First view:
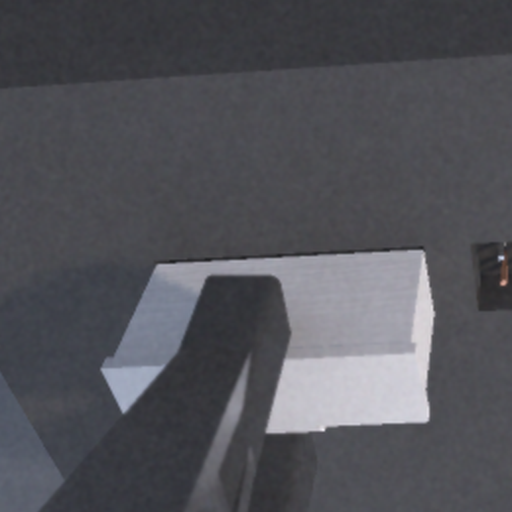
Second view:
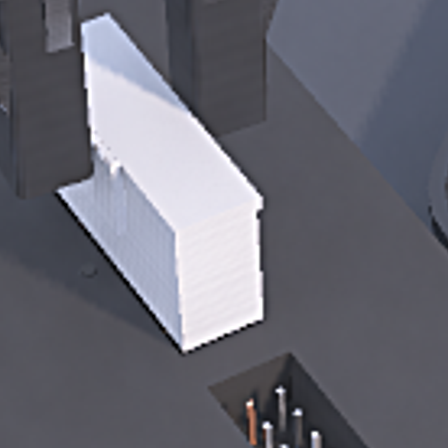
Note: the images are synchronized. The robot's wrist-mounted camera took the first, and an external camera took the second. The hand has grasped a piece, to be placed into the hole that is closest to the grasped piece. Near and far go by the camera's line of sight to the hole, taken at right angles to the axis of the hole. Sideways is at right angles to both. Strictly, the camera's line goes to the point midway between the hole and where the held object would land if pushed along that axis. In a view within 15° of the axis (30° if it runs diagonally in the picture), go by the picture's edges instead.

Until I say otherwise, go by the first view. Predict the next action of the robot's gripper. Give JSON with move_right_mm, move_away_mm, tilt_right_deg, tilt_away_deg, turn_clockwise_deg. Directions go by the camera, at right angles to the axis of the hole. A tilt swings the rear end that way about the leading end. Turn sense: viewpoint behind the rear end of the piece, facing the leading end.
{"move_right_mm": -0.2, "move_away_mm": 0.2, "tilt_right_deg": 0, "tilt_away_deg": 0, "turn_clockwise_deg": 0}
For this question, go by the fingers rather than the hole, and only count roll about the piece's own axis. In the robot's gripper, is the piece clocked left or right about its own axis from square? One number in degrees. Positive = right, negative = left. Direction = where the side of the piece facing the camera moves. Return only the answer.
-4.3
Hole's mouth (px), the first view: [297, 288]
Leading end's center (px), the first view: [298, 288]
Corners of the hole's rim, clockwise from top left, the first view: [153, 261], [423, 246], [434, 313], [180, 326]
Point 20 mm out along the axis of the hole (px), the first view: [269, 384]
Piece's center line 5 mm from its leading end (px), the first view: [292, 310]
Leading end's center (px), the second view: [152, 246]
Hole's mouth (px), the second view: [150, 246]
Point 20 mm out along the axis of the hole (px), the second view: [140, 130]
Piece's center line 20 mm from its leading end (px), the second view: [141, 130]
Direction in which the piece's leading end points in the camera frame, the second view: [-0.12, 0.70, 0.71]
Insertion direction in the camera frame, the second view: [-0.13, 0.70, 0.70]
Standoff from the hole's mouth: 0.2 mm
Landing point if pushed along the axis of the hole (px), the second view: [152, 247]
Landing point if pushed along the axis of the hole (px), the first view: [298, 287]
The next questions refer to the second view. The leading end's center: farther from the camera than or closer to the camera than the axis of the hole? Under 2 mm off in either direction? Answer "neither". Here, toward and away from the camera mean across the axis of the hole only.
neither
